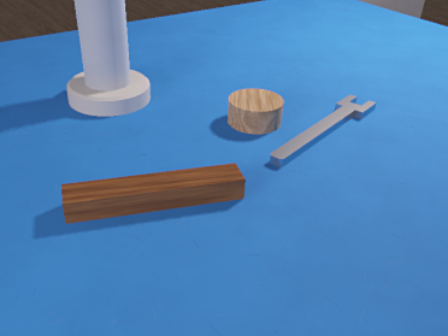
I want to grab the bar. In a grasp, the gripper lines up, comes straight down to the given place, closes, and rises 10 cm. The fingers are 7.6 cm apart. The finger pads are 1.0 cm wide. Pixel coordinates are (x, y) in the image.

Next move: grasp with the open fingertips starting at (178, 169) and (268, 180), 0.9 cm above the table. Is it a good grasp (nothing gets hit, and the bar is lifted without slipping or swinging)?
No
